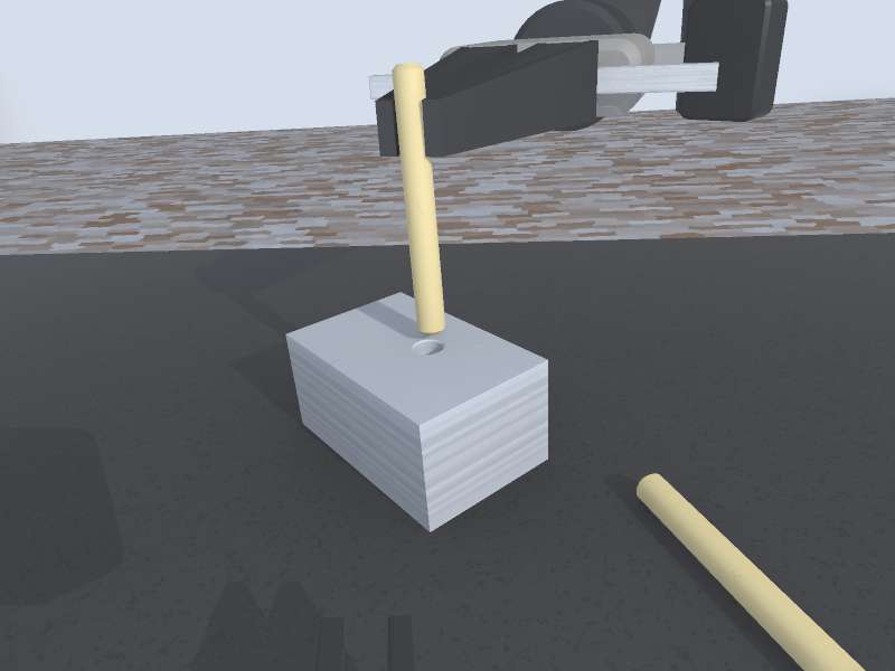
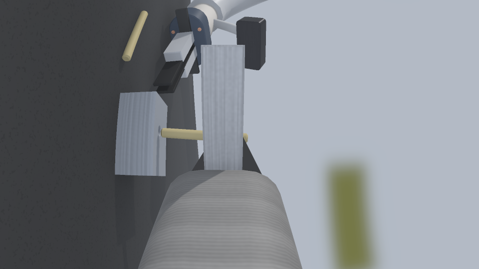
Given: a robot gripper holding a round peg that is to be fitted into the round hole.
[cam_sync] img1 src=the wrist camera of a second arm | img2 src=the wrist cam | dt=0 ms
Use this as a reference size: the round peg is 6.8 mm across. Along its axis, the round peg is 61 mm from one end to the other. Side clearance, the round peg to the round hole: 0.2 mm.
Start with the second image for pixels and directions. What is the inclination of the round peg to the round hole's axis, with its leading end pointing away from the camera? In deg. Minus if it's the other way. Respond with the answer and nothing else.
+4
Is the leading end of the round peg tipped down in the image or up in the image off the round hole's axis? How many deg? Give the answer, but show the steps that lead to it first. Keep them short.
Leading end at (161, 132)
50 mm back along its center line: (231, 137)
If it were straight, that would be at (231, 132)
The difference has a component of 5.2 px down in the image
At about 1.44 px/mm, that's 5.2 / 1.44 = 3.6 mm
Its rear end leans asin(3.6 / 50) = 4° that way, so its leading end points up in the image
Final answer: up, 4 degrees
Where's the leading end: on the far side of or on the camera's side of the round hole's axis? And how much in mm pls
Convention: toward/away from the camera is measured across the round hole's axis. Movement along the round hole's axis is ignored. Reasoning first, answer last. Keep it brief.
The second image: leading end at (161, 132), round hole at (159, 130)
The first image: leading end at (431, 332), round hole at (428, 346)
Let g be the gap along the axis, d the offset away from the second image's camera, and s the offset downward in the second image
s ≈ 1.3 mm
In the second image it looks 1.4 mm out along the axis: 0.97 g + 0.26 d = 1.4
In the first image it looks 1.2 mm across the axis (right is positive): -0.69 d - 0.72 s = 1.2
Solving: g = 2.3 mm, d = -3.1 mm
Final answer: camera's side, 3.1 mm
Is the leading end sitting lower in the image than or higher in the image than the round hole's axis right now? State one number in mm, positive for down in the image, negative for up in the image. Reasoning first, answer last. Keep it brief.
Leading end at (161, 132), round hole at (159, 130)
Gap along the axis ≈ 2.3 mm
Pushed straight in, it lands at (158, 132)
Its miss has a component of 1.8 px down in the image
Scale that way ≈ 1.39 px/mm
Offset = 1.8 / 1.39 = 1.3 mm
Final answer: +1.3
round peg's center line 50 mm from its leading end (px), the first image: (412, 118)
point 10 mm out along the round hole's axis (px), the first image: (424, 309)
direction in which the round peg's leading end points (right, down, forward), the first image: [0.08, 0.93, 0.35]
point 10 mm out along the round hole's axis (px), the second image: (172, 130)
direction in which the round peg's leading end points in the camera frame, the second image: [-1.00, -0.07, 0.00]
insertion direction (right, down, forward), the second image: [-1.00, 0.01, -0.07]
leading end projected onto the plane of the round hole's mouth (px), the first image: (432, 340)
